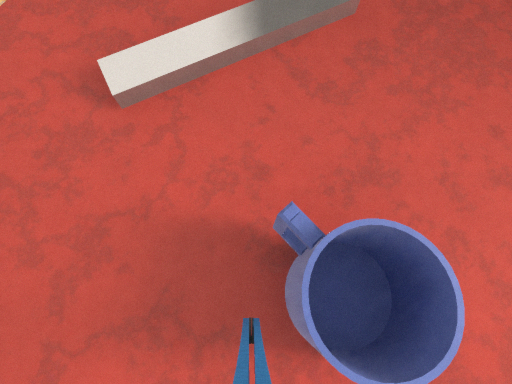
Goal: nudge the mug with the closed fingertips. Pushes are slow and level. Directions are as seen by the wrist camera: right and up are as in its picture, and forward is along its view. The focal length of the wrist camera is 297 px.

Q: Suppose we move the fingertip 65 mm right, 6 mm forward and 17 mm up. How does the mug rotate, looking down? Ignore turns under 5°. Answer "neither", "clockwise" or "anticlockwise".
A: neither

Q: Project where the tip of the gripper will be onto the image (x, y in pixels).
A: (364, 287)

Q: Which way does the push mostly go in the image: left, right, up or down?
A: right

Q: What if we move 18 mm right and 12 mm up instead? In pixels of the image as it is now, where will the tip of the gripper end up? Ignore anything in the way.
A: (284, 298)

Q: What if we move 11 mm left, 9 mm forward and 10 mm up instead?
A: (232, 297)

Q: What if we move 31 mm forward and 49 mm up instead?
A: (251, 226)

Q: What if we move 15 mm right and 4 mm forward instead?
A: (278, 317)

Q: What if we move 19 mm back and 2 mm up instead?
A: (250, 333)
